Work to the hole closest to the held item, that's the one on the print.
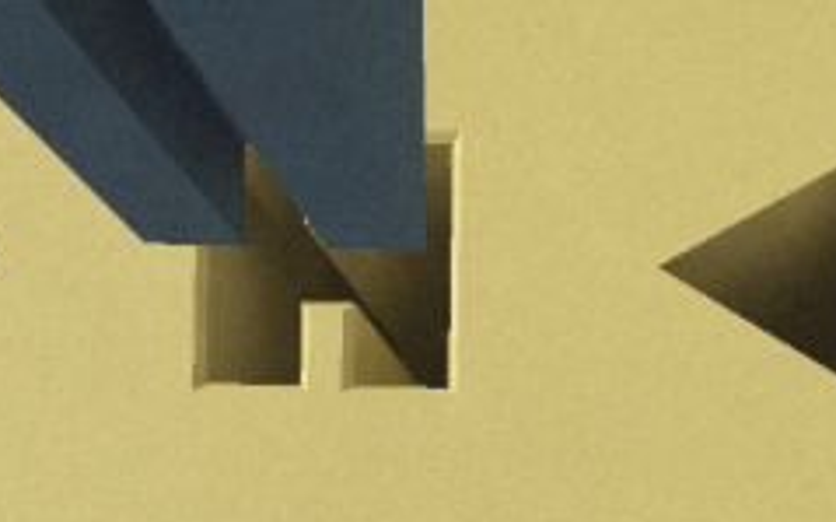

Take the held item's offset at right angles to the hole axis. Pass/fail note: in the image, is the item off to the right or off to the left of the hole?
Off to the right

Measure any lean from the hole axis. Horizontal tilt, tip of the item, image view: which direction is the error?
Left

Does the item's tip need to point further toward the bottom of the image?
Yes

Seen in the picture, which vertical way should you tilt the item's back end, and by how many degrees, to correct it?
Up, 4.3°

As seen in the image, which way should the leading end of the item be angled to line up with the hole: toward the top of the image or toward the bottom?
bottom
